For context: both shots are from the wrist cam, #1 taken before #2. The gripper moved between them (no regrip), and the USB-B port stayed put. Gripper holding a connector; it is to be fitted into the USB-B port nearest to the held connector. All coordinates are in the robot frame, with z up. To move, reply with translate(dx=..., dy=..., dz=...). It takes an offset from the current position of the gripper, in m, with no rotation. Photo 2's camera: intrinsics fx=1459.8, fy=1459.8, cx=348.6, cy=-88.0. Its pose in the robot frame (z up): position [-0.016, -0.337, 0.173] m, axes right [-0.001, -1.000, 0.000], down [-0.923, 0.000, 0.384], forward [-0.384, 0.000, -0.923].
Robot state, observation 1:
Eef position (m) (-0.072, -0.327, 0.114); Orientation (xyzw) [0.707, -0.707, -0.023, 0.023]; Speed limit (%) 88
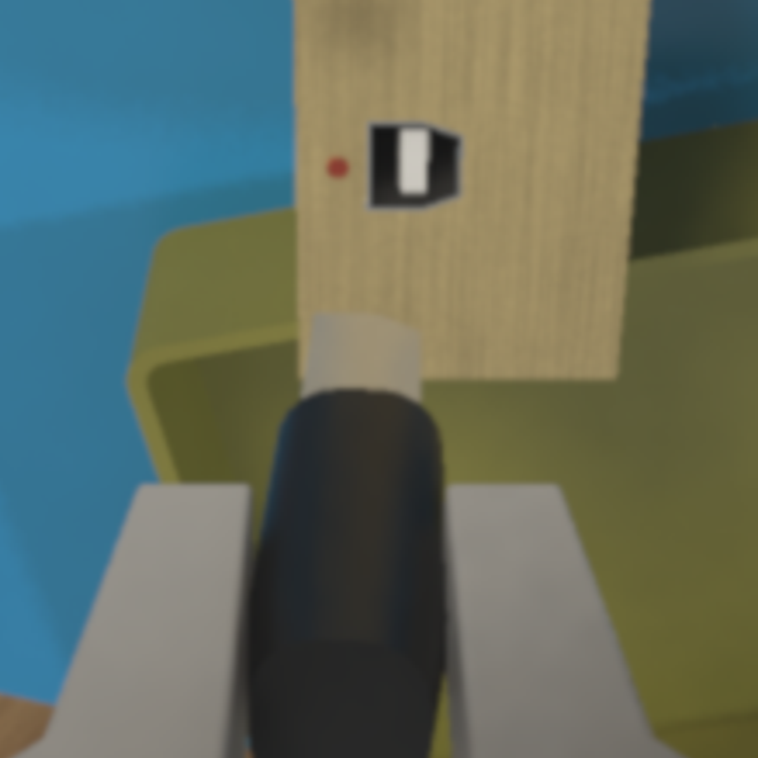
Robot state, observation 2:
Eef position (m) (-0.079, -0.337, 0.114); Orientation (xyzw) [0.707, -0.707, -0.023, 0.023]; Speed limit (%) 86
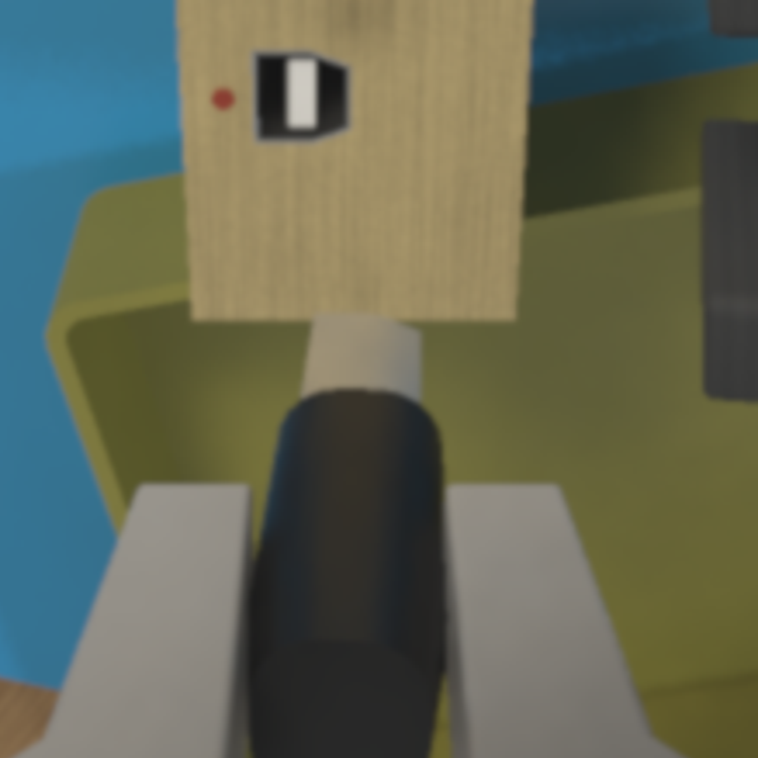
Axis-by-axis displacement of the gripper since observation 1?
(-0.007, -0.010, 0.000)
